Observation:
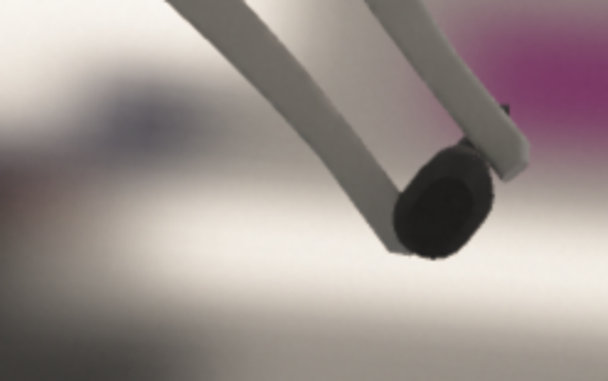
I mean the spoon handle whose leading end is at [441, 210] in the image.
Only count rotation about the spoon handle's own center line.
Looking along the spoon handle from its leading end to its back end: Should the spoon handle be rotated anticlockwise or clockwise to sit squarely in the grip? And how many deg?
Clockwise, 14°
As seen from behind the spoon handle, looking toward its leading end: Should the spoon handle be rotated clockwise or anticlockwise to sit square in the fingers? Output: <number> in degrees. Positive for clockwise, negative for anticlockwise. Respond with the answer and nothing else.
-14
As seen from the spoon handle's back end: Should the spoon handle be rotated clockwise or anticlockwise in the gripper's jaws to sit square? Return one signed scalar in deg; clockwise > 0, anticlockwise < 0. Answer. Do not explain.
-14
